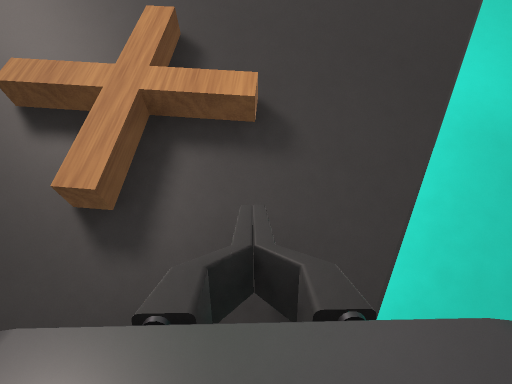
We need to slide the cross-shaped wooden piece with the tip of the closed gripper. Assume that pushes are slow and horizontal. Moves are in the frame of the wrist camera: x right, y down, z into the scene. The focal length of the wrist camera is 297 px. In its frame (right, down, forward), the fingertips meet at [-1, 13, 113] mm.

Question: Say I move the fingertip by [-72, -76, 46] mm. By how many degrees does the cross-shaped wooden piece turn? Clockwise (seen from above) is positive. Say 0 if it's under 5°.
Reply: 0

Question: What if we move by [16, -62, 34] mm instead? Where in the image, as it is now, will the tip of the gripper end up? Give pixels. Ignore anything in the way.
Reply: [285, 94]

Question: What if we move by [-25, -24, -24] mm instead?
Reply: [168, 156]
